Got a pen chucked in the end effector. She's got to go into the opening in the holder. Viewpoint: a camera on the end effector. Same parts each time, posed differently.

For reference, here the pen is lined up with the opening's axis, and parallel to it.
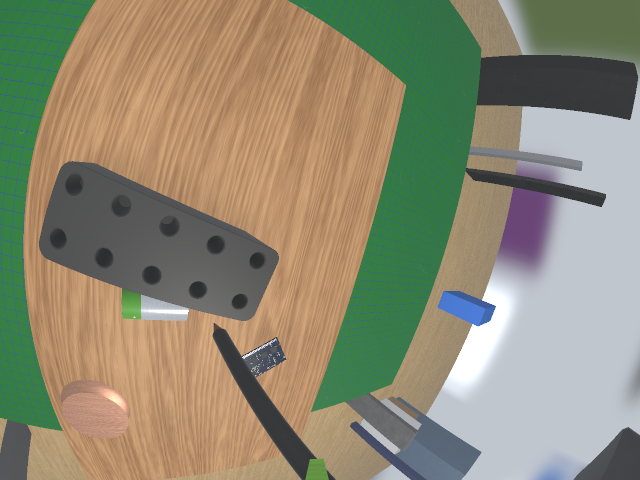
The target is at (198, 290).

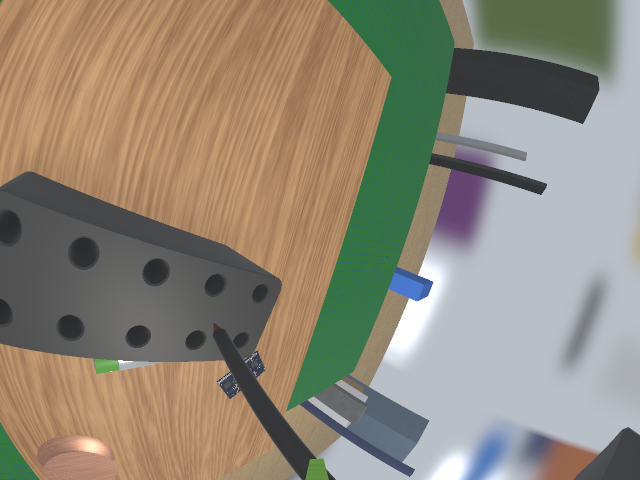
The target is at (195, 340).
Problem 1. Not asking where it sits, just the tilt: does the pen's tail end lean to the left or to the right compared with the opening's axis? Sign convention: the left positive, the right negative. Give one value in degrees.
10
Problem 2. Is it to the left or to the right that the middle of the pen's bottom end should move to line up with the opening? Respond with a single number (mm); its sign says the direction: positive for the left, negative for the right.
15.1

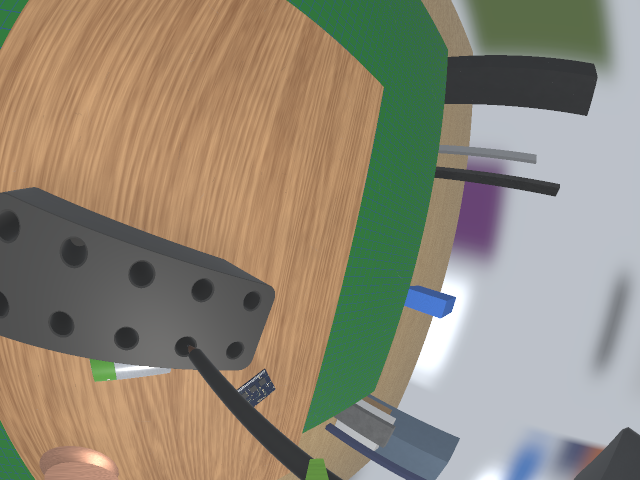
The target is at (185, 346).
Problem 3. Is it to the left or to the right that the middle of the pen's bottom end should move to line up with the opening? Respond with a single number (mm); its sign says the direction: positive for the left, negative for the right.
1.8

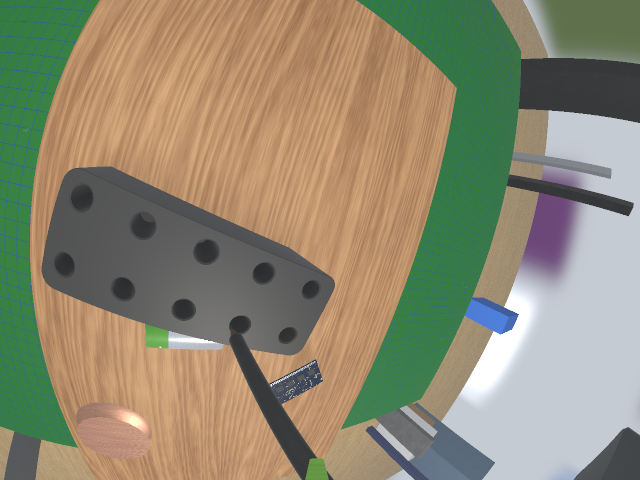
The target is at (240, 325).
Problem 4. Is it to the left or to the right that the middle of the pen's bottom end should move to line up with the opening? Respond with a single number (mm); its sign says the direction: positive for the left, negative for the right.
-5.9

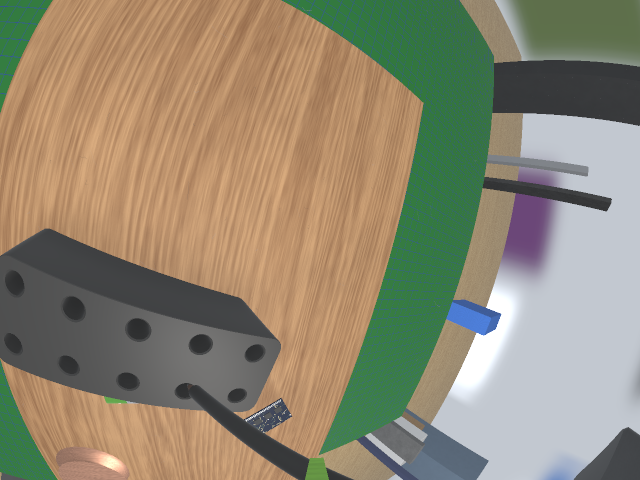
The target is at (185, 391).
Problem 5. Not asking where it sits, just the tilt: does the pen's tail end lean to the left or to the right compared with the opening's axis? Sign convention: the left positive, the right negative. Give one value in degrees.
-14
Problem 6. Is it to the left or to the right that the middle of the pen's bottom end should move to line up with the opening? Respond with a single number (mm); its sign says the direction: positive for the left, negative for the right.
2.5

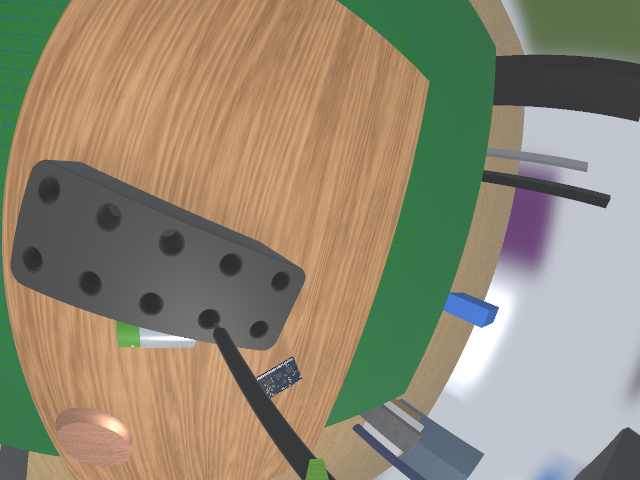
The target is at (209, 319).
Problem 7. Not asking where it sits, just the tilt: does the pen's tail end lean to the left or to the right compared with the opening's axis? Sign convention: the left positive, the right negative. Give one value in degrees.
0
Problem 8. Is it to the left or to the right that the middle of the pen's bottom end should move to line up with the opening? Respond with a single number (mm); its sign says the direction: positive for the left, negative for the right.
1.9
